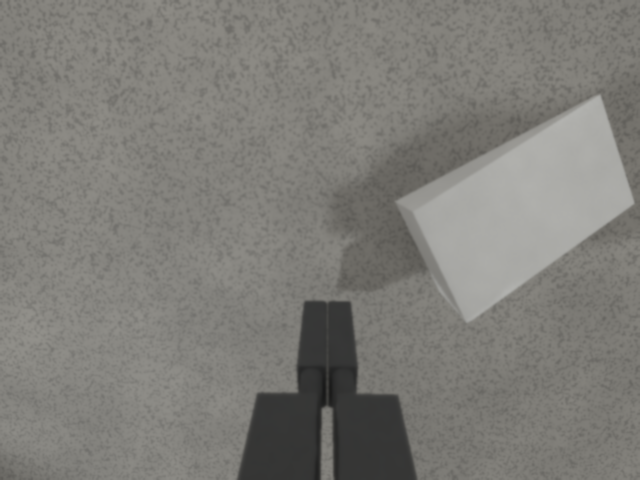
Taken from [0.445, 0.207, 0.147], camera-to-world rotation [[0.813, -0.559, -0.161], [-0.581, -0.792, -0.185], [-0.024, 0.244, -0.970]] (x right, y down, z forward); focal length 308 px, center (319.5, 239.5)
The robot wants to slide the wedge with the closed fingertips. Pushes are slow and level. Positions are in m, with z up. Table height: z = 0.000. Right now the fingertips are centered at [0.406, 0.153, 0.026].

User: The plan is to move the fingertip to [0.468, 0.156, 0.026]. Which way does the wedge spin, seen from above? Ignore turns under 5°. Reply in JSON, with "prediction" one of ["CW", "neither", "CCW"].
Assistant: {"prediction": "CW"}
